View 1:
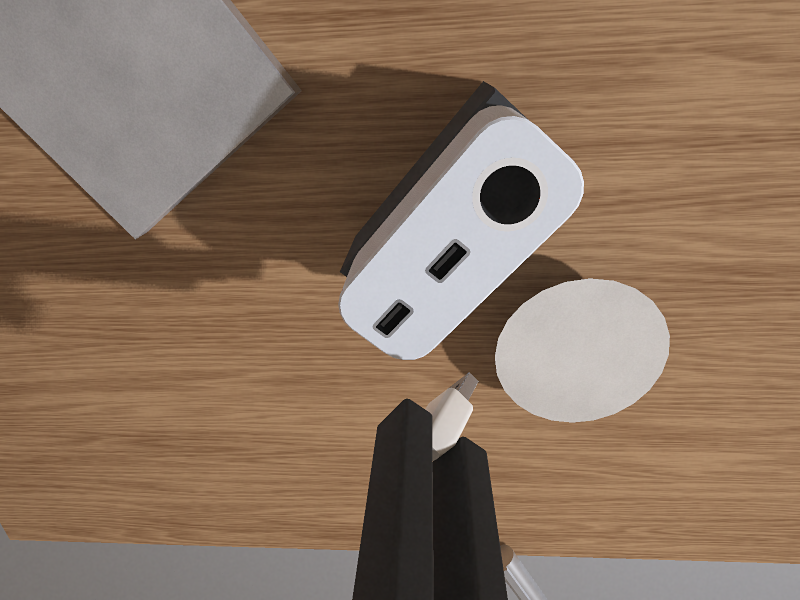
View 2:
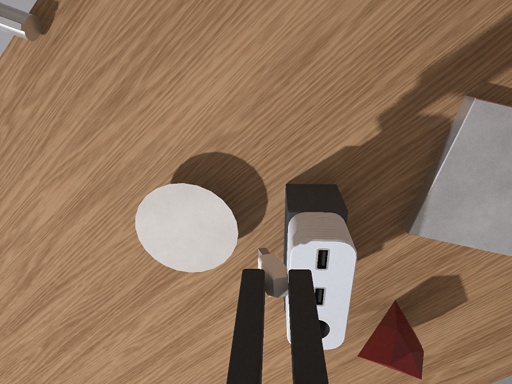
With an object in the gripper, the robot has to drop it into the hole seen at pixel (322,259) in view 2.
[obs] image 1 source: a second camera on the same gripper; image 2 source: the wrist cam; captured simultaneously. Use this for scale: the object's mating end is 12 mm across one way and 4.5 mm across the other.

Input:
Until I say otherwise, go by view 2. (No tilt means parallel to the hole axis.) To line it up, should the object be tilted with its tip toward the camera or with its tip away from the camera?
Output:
Tilt it 13° with its tip toward the camera.
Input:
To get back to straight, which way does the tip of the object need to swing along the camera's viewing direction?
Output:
Toward the camera
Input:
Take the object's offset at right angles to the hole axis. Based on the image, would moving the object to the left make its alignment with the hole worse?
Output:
Yes
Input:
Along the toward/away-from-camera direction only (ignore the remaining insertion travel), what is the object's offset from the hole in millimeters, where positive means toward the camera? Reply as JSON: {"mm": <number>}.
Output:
{"mm": 5.9}
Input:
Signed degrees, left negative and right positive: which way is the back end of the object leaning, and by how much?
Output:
+17°
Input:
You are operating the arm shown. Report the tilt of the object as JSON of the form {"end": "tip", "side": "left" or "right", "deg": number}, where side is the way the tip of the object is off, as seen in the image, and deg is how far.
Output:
{"end": "tip", "side": "left", "deg": 17}
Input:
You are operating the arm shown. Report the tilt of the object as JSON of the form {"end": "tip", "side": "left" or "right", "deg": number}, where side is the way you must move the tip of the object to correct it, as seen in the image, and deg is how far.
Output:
{"end": "tip", "side": "right", "deg": 17}
